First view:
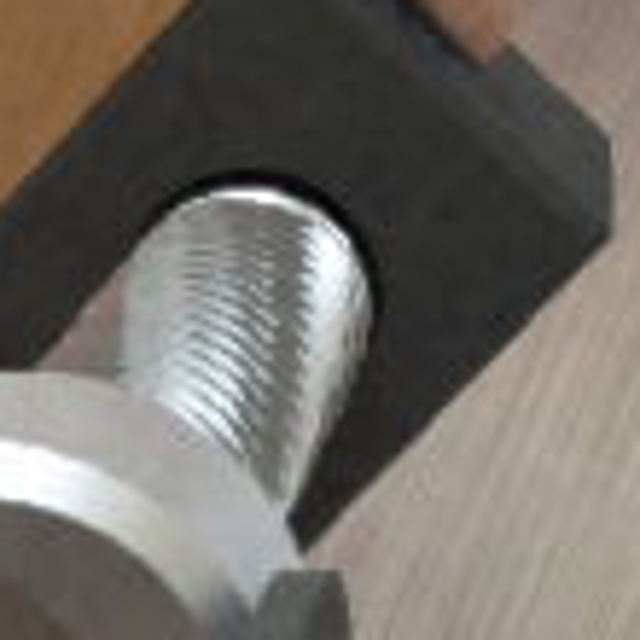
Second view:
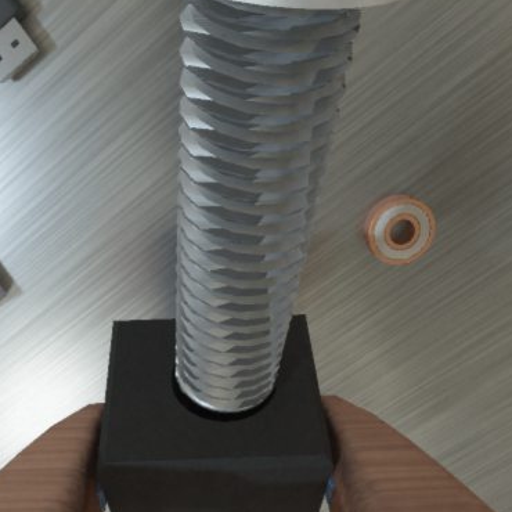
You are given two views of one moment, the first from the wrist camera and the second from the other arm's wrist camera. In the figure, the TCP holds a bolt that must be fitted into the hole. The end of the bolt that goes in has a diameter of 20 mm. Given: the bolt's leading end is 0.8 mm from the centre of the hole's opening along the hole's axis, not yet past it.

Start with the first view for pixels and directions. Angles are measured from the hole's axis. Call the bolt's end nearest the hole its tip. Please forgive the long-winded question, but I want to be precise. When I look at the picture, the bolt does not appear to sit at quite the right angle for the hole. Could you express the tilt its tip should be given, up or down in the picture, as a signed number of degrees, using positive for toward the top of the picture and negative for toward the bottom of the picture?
-2.9°
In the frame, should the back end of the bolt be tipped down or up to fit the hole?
up
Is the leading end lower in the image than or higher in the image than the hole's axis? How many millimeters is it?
lower, 0.4 mm
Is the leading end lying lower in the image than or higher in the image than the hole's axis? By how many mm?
lower, 0.4 mm
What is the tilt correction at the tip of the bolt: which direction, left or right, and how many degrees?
Left, 3.0°
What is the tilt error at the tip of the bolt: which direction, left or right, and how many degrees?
Right, 3.0°
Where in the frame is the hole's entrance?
[252, 297]
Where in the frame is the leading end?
[251, 304]
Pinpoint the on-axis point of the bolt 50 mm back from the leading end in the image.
[116, 519]
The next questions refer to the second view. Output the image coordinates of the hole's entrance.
[224, 377]
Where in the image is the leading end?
[226, 373]
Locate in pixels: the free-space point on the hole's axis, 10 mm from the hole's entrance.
[224, 343]
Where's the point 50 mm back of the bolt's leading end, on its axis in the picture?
[256, 127]
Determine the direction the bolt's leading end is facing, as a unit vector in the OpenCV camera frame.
[-0.06, 0.62, 0.78]
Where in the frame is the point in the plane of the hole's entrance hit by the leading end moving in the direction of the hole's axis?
[226, 375]
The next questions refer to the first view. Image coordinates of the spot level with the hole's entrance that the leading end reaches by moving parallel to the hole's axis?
[252, 302]
